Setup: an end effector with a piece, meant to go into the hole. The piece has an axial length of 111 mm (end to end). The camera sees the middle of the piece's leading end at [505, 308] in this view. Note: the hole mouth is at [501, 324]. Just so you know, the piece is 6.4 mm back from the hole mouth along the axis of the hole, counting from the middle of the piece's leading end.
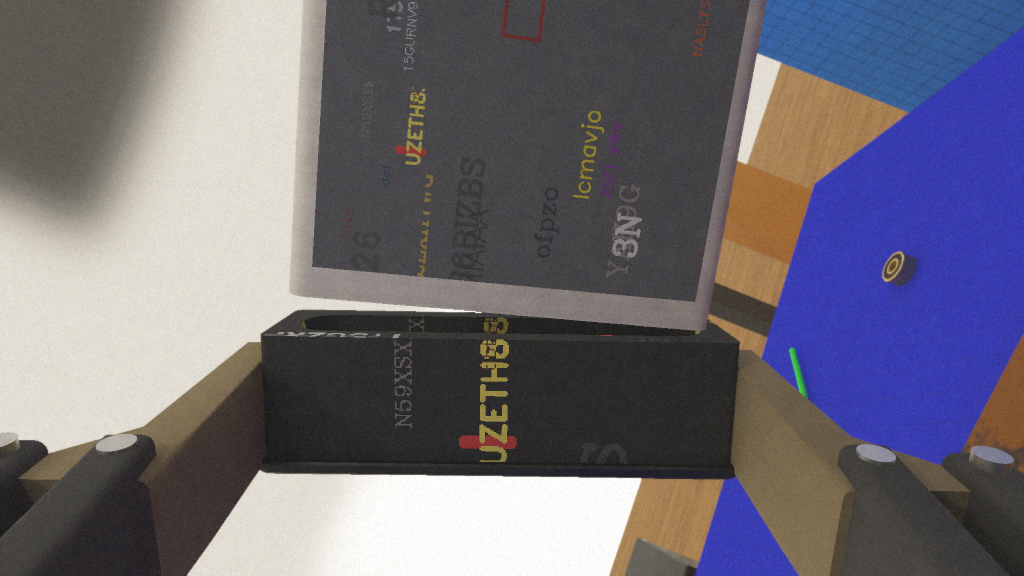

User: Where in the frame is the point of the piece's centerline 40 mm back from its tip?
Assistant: [534, 64]
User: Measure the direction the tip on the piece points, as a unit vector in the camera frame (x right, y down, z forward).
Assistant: [-0.12, 0.97, 0.21]
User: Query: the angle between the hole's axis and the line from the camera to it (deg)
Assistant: 77 degrees
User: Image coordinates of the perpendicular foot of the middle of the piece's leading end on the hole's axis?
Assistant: [502, 292]
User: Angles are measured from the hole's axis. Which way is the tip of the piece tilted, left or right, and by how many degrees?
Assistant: Left, 6 degrees
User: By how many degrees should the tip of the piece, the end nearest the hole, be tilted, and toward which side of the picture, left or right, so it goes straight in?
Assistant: 6° to the right
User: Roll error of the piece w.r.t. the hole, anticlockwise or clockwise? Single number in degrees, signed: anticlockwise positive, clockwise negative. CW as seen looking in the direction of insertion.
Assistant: 6
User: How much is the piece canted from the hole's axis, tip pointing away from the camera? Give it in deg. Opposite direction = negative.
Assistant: 2
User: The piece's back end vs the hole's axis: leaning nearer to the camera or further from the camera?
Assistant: nearer
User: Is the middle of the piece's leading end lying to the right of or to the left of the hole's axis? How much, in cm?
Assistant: right, 0.06 cm
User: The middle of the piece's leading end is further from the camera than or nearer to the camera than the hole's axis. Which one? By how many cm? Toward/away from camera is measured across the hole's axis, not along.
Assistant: nearer, 1.51 cm
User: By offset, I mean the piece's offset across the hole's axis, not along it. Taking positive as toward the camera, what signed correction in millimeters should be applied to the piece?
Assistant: -15.1 mm
